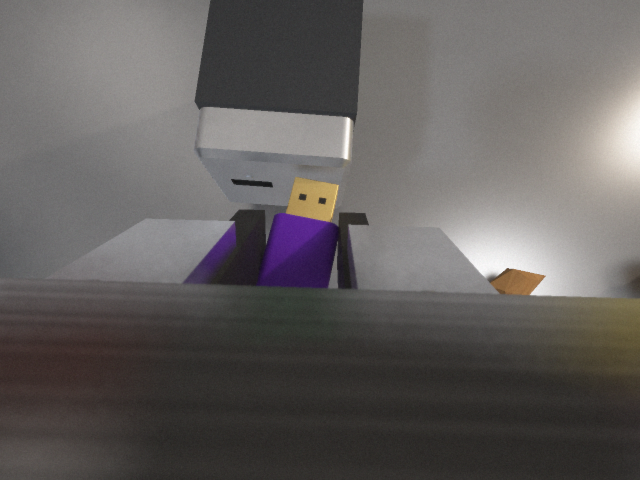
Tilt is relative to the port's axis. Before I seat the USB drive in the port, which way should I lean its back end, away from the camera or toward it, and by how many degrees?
Away from the camera, by 7 degrees.
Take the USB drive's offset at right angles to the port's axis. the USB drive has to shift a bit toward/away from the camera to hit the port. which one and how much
away, 13 mm
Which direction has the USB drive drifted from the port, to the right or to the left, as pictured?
It has drifted to the right.
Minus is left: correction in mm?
-18 mm
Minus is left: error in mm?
18 mm
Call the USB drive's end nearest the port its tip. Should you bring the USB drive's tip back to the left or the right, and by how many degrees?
The left, 9°
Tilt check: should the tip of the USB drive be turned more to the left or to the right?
left
